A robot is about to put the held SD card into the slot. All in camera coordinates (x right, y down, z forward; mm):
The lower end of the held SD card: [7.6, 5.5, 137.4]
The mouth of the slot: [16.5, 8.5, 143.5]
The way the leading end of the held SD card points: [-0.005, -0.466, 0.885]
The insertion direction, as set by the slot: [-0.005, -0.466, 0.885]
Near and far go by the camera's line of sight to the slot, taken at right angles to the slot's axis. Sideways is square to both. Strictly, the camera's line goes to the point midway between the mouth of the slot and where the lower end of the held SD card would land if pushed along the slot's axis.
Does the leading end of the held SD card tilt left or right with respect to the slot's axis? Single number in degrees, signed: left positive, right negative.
0.0

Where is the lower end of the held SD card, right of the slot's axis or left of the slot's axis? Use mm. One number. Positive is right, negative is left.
-7.9

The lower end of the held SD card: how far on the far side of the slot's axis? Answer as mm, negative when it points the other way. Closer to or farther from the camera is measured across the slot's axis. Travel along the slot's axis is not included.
-7.0
